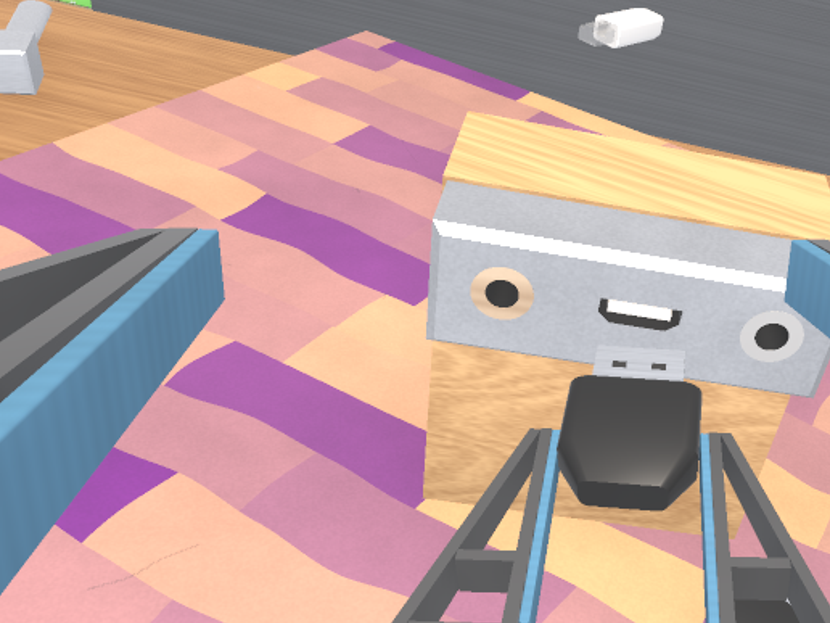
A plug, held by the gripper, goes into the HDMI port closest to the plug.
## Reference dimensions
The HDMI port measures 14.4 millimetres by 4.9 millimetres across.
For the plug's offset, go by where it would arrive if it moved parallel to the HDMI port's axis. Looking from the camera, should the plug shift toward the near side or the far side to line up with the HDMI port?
Far side
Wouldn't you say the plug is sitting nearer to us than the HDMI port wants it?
Yes
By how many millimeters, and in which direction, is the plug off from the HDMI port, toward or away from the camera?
1.2 mm toward the camera
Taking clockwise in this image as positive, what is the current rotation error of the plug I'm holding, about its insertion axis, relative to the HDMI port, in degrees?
-11°
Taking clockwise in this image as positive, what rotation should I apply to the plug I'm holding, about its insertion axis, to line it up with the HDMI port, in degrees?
+11°
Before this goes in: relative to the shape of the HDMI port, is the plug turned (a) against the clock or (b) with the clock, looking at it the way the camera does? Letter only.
a
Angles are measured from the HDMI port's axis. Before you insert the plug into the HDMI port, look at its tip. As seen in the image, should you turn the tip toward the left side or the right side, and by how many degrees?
The left side, 5 degrees
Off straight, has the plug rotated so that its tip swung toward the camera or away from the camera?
Toward the camera
